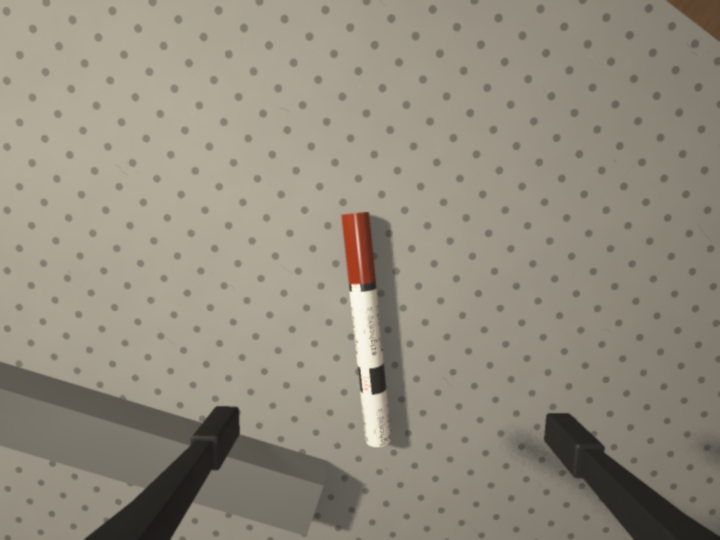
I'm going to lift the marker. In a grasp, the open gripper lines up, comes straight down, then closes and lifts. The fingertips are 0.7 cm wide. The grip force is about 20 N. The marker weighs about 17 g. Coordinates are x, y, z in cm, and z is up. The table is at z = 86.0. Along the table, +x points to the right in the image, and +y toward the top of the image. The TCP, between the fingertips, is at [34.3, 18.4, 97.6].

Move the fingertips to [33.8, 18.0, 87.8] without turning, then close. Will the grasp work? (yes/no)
no

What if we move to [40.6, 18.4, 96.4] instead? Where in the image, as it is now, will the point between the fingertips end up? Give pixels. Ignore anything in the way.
[572, 405]

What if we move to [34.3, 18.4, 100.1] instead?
[399, 479]
